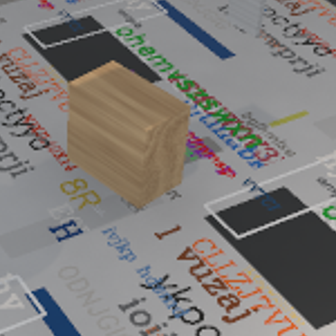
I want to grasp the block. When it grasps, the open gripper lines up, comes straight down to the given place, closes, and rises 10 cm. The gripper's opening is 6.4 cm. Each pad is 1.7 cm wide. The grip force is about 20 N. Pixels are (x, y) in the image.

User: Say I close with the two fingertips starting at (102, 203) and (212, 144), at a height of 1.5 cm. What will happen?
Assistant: It's held firmly, and lifts cleanly.
